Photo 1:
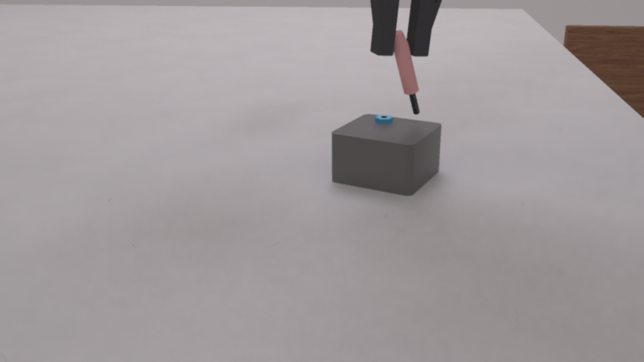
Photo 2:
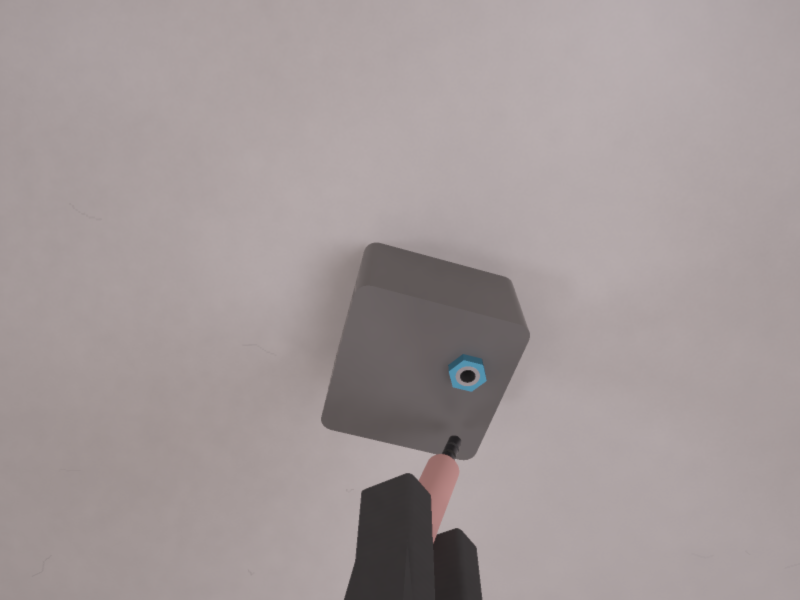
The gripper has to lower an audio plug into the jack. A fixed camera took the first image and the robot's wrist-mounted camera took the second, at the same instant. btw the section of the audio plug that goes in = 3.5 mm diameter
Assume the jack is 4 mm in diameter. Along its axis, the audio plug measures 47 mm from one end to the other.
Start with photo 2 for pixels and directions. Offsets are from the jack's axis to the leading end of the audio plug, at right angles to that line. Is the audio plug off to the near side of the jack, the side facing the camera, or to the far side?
far

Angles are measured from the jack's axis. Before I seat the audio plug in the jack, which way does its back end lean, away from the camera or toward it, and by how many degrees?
Toward the camera, by 15 degrees.

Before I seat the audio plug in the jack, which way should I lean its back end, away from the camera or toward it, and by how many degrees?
Away from the camera, by 15 degrees.

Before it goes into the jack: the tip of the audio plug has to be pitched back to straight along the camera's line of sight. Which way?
Toward the lens

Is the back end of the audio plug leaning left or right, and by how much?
Left, 14°

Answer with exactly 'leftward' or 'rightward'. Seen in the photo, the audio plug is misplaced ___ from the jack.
leftward
